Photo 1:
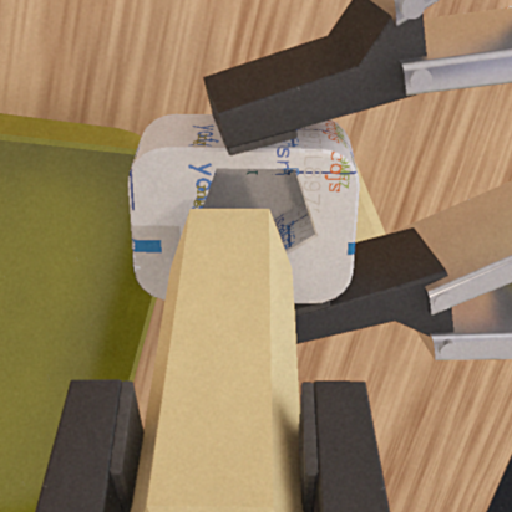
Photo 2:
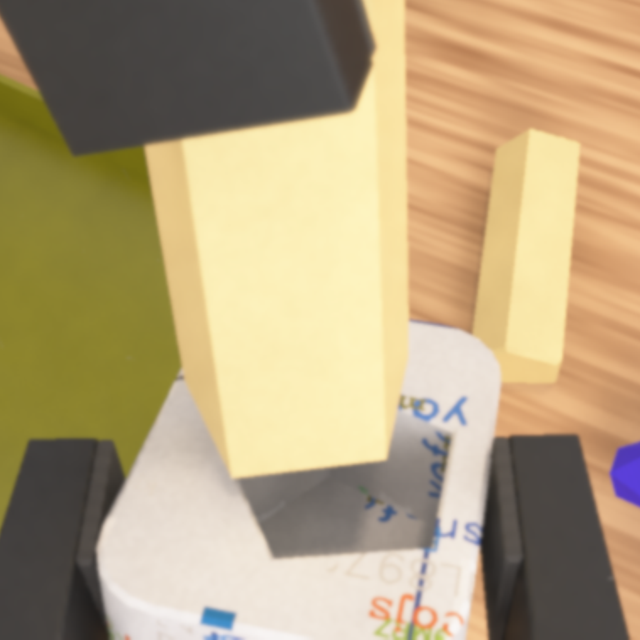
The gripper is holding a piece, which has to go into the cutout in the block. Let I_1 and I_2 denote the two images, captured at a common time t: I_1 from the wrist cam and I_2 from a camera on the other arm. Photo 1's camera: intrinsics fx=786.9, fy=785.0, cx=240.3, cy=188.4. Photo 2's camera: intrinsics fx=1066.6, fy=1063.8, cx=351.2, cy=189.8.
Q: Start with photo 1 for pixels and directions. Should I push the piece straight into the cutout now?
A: No. Swing the piece's back end 4 deg toward the viewer, pivoting on its tip. Shift the piece 4.8 mm to the right and 6.1 mm toward the viewer. Then guide it straight in.
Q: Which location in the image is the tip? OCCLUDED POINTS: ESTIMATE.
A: [230, 249]
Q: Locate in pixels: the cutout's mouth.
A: [254, 217]
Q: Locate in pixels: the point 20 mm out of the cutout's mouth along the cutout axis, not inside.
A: [254, 268]
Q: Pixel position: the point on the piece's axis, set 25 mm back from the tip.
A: [226, 328]
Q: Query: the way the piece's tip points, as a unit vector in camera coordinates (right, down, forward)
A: [0.02, -0.52, 0.85]
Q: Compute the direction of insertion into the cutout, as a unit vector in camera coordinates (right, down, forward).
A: [0.02, -0.46, 0.89]
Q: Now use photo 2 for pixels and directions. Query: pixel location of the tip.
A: [301, 401]
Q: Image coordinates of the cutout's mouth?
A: [342, 465]
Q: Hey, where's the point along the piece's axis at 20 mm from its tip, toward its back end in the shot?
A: [288, 261]
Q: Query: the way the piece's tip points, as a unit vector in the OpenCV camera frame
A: [0.04, 0.84, 0.55]
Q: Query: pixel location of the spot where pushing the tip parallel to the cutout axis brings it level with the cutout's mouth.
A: [301, 423]
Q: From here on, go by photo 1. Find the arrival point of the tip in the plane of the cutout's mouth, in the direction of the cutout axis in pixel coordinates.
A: [231, 240]
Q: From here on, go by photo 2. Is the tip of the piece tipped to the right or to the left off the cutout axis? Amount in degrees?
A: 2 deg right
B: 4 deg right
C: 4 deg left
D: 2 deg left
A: B
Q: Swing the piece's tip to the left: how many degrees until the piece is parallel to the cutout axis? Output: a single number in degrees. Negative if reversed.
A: 4
